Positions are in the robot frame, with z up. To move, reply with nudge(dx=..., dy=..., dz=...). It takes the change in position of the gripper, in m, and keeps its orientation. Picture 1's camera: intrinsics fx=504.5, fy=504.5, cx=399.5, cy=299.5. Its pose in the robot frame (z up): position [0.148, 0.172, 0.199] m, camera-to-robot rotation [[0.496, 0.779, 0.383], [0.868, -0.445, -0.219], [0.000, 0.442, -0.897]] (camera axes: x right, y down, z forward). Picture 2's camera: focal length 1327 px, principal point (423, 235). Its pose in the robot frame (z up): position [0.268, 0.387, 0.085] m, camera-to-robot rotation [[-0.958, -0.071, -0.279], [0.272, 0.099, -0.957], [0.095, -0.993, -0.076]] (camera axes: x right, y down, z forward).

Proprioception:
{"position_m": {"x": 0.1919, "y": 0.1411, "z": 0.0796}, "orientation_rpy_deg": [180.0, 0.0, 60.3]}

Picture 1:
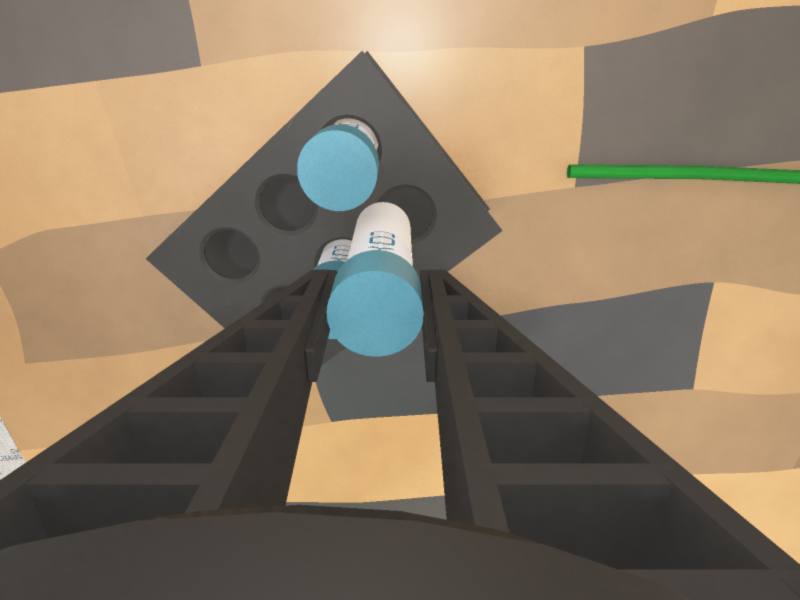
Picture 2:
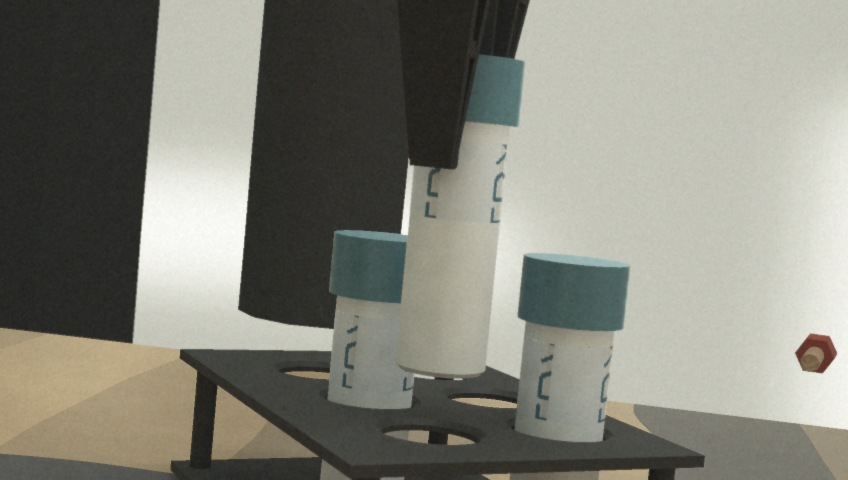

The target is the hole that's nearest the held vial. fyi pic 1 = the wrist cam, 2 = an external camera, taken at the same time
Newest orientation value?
[180.0, 0.0, 60.3]
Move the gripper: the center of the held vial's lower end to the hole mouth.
nudge(dx=0.0028, dy=0.0069, dz=-0.0104)
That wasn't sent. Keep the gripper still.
nudge(dx=0.0000, dy=0.0000, dz=0.0000)
